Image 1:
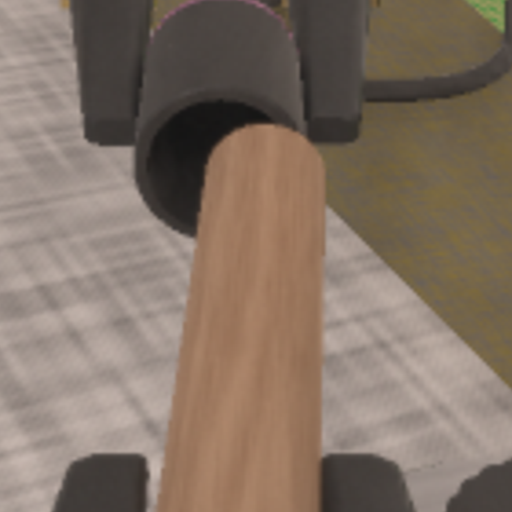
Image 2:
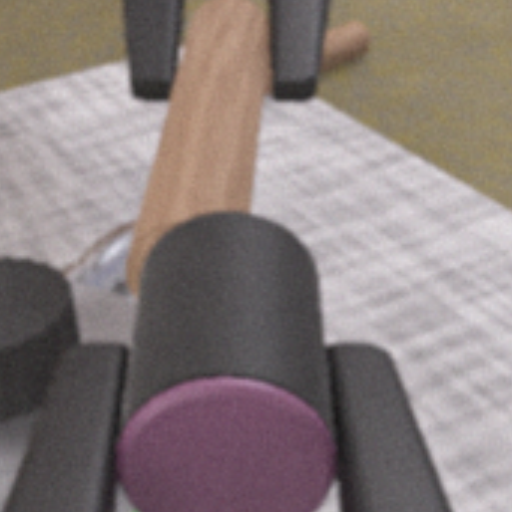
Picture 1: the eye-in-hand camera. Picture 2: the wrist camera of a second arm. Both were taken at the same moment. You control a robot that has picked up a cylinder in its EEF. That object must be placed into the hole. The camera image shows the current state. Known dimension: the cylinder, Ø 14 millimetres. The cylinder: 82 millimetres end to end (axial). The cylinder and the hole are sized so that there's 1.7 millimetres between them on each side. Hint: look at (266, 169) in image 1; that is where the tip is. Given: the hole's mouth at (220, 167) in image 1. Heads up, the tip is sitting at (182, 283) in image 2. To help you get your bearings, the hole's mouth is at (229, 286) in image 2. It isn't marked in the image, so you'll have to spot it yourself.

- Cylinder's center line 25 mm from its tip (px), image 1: (256, 286)
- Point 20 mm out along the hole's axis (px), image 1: (218, 251)
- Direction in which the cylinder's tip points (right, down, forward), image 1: [0.07, -0.58, 0.81]
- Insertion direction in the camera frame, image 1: [0.01, -0.54, 0.84]
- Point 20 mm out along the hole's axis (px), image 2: (231, 196)
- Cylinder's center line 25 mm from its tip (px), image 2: (201, 182)
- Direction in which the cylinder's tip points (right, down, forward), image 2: [-0.07, 0.50, -0.86]
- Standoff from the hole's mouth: 1 mm
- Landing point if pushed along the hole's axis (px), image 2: (182, 285)
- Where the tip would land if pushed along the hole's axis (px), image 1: (266, 167)
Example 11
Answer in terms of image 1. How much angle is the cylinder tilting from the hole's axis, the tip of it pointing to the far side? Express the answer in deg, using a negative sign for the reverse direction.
-2.5
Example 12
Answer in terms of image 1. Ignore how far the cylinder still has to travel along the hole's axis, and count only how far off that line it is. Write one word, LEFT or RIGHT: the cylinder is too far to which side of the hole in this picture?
RIGHT
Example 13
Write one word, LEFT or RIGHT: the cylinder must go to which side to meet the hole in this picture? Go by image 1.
LEFT
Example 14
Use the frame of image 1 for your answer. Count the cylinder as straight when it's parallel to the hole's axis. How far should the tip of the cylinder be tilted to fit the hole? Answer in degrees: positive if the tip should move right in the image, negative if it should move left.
-3.3°
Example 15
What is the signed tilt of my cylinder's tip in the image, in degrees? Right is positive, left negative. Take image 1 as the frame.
3.3°
